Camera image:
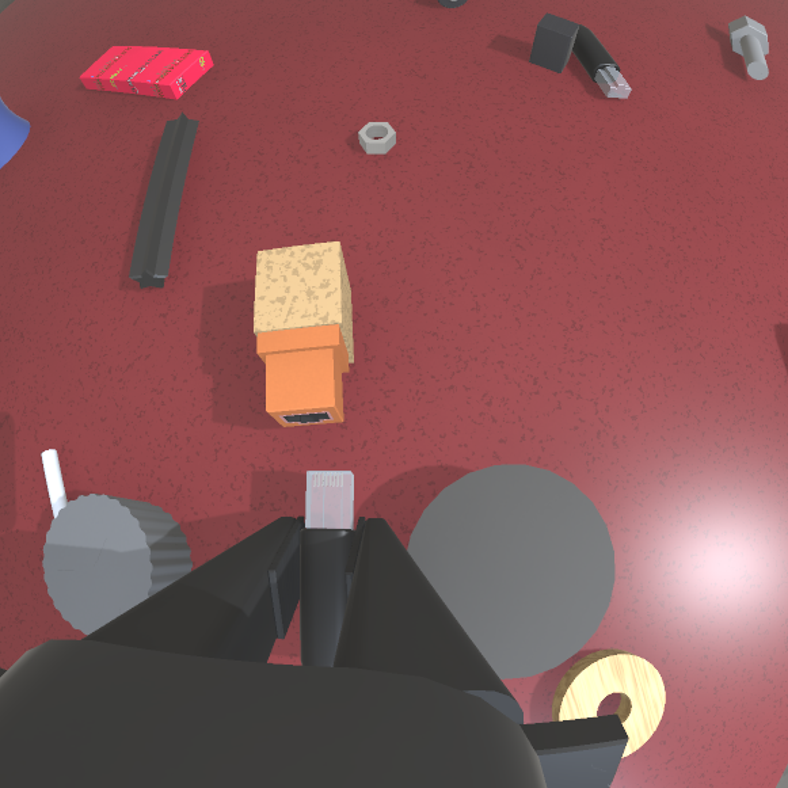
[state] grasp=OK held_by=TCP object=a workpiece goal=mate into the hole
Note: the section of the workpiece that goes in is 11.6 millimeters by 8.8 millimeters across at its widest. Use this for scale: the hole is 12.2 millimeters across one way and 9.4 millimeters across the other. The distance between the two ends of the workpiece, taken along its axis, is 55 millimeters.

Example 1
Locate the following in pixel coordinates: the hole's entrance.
(306, 417)
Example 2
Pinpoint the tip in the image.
(330, 472)
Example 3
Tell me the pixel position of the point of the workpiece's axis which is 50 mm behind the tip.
(329, 662)
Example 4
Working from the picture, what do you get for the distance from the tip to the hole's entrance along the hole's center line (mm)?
15.9 mm
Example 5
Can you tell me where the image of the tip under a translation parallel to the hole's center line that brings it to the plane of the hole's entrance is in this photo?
(328, 413)
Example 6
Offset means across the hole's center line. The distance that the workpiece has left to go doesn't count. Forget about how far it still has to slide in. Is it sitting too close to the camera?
Yes
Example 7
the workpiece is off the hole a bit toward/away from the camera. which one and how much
toward, 2.9 mm
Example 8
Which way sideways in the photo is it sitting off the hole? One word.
right
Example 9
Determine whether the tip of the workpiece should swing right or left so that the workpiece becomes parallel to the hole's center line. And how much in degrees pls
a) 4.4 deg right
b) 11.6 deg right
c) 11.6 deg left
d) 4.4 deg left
d
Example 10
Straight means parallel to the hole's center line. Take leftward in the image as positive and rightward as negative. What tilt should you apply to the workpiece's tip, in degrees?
4.4°
